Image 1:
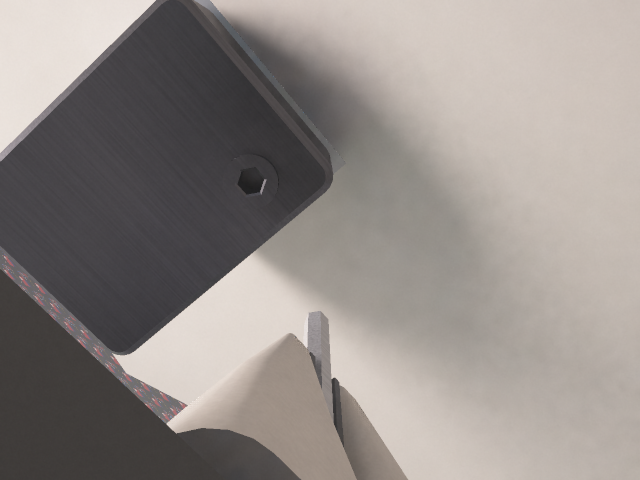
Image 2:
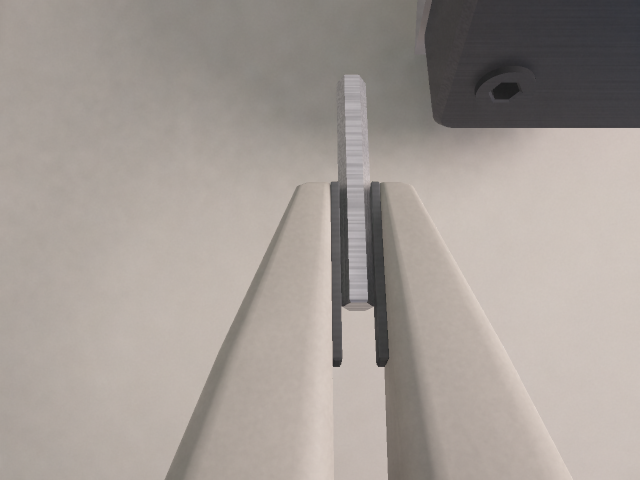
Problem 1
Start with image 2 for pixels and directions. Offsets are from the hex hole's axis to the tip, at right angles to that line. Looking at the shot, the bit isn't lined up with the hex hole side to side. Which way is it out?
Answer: Left

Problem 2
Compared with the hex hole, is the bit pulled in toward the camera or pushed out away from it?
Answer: Pulled in

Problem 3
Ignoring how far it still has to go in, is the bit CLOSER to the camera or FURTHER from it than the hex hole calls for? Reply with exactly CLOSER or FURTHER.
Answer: CLOSER
